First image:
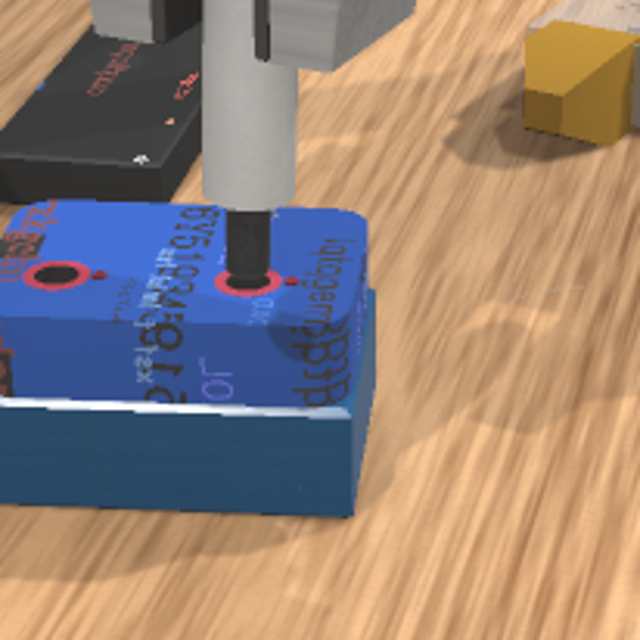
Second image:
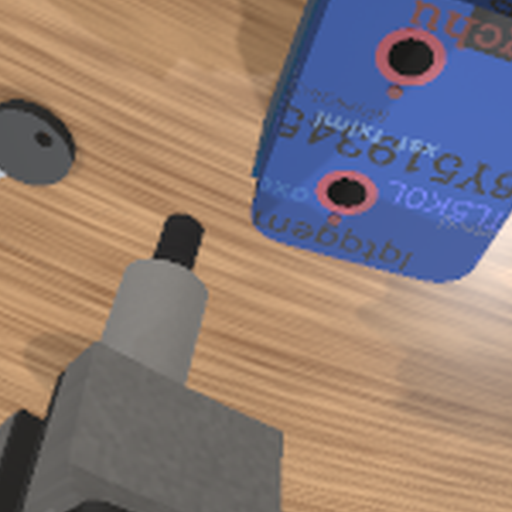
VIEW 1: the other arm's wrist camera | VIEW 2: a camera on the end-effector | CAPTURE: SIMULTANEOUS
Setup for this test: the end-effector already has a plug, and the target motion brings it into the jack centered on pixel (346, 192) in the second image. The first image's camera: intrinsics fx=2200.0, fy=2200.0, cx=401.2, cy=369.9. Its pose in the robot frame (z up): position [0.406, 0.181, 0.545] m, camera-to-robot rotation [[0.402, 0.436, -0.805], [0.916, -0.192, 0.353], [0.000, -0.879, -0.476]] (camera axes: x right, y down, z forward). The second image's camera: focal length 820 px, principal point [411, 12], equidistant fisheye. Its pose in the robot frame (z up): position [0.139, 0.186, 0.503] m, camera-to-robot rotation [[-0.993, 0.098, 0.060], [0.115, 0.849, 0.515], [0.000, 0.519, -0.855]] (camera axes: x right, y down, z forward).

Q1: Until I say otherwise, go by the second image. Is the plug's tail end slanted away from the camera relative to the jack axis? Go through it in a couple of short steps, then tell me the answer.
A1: Tip at [185, 222]
20 mm back along its center line: [147, 344]
If it were straight, that would be at [153, 341]
The difference has a component of 4.5 px away from the camera
At about 4.58 px/mm, that's 4.5 / 4.58 = 1.0 mm
Its tail end leans asin(1.0 / 20) = 3° that way, so its tip points toward the camera
Answer: yes

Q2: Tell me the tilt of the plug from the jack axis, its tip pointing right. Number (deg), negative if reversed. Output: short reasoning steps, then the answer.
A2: Tip at [185, 222]
20 mm back along its center line: [147, 344]
If it were straight, that would be at [153, 341]
The difference has a component of 5.6 px left
At about 8.37 px/mm, that's 5.6 / 8.37 = 0.7 mm
Its tail end leans asin(0.7 / 20) = 2° that way, so its tip points right
Answer: 2

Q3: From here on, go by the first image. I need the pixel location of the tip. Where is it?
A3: [247, 272]

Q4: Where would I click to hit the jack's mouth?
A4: [248, 281]

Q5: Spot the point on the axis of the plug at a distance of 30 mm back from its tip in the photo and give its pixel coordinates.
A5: [251, 41]

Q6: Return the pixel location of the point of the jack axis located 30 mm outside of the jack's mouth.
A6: [240, 67]

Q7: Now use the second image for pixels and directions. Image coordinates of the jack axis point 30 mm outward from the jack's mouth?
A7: [332, 362]

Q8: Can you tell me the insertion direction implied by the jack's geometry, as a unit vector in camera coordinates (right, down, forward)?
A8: [0.00, -0.52, 0.86]

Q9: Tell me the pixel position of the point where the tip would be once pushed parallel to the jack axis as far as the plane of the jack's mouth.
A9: [202, 165]

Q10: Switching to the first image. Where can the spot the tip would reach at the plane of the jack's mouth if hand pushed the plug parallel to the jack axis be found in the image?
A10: [250, 357]

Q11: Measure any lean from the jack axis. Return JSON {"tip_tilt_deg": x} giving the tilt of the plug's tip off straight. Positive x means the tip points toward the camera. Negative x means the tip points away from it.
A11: {"tip_tilt_deg": -2}

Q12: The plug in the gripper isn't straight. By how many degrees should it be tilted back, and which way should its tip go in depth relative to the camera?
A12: 2°, tip toward the camera
